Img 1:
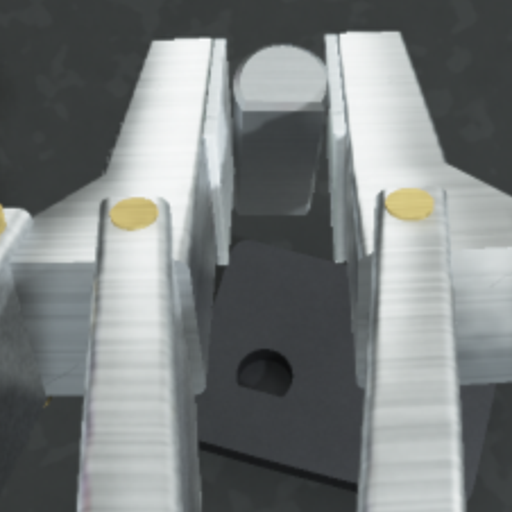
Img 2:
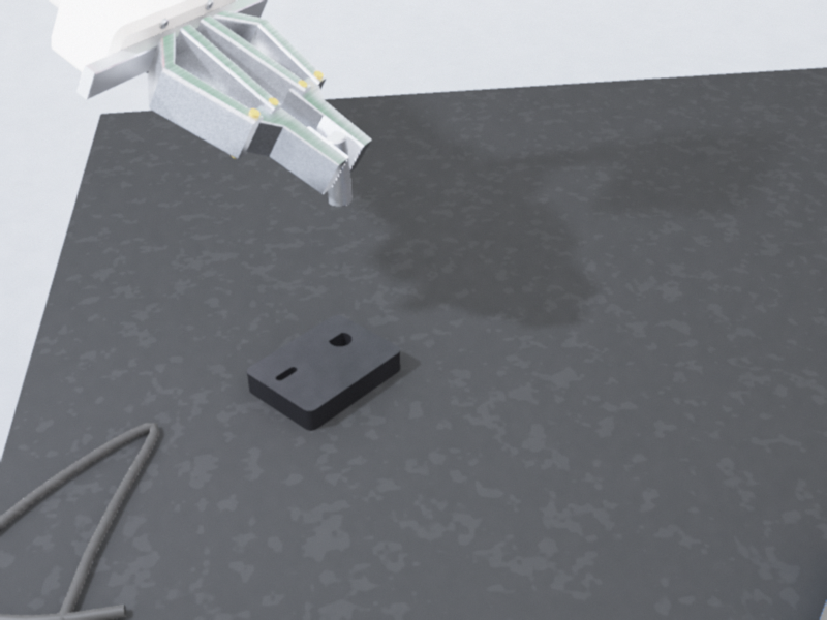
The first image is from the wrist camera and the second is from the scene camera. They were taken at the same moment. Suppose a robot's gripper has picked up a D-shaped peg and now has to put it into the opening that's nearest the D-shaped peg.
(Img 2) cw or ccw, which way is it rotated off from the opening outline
ccw
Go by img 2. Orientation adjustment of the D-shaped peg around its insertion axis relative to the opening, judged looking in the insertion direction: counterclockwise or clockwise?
clockwise
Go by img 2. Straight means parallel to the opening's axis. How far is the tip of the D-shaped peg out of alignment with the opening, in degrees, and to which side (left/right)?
2.1 degrees, right
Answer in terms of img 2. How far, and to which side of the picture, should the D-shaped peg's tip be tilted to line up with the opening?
2.1° to the left
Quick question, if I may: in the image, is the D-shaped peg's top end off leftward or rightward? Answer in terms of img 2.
It is off 2.1° leftward.
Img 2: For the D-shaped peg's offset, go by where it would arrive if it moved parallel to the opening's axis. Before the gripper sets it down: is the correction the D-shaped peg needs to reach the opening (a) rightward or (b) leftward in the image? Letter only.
b
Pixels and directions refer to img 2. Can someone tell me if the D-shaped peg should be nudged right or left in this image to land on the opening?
It should be nudged left.
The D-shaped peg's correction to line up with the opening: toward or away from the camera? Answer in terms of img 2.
Away
